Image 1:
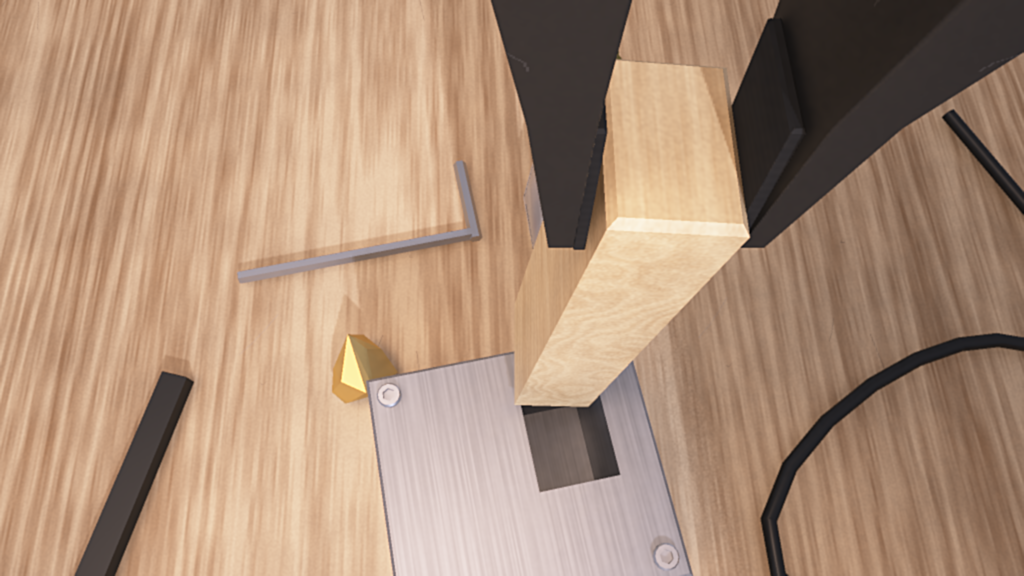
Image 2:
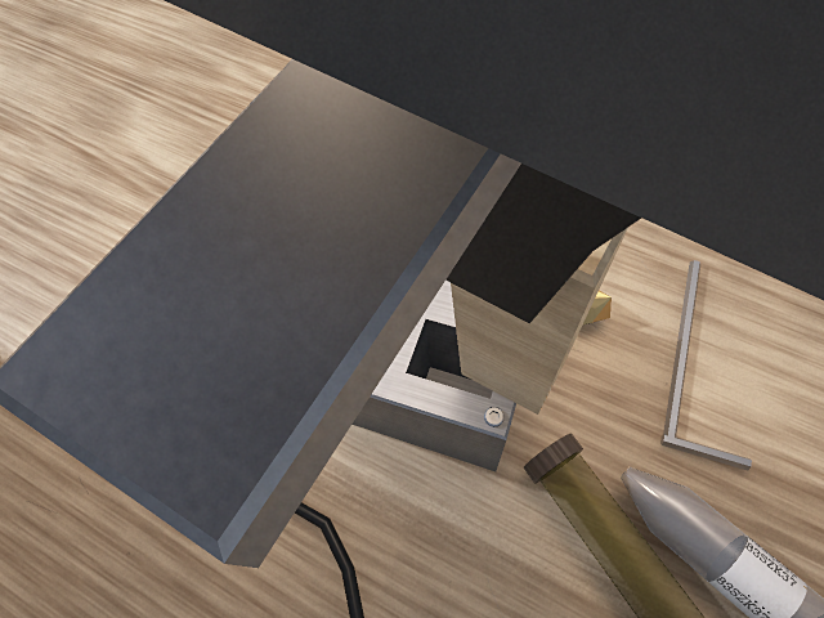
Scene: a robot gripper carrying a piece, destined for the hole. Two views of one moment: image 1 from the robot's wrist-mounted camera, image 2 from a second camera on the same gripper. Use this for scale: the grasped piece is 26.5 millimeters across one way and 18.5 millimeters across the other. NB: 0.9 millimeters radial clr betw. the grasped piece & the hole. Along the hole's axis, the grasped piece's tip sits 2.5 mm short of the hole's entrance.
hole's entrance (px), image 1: [566, 426]
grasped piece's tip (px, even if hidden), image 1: [549, 355]
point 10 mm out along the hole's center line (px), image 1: [570, 418]
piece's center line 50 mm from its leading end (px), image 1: [591, 282]
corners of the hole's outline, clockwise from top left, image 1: [515, 381], [592, 365], [620, 475], [539, 492]
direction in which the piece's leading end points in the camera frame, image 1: [-0.11, 0.37, 0.92]
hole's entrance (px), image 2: [456, 357]
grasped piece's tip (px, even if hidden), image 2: [512, 369]
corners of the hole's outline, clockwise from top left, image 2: [425, 318], [507, 341], [490, 398], [405, 373]
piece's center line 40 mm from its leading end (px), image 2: [520, 327]
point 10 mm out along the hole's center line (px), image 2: [457, 345]
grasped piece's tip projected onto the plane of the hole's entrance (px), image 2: [511, 372]
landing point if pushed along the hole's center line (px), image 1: [549, 358]

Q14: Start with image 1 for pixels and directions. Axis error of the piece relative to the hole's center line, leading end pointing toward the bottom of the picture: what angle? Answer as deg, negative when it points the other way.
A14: 0.2

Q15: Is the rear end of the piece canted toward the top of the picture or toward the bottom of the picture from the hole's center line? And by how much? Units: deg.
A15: up, 0.2°

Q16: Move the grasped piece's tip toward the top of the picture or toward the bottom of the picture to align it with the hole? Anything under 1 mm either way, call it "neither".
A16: down

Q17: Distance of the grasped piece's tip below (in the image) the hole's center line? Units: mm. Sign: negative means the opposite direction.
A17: -17.8

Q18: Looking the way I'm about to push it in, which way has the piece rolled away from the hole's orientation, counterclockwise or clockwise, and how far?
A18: Clockwise, 11.9°.

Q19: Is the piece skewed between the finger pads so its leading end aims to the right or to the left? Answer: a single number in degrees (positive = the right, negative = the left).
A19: -6.6

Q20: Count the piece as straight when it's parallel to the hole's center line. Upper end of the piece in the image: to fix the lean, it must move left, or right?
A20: left

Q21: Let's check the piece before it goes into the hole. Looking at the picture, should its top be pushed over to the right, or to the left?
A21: Left
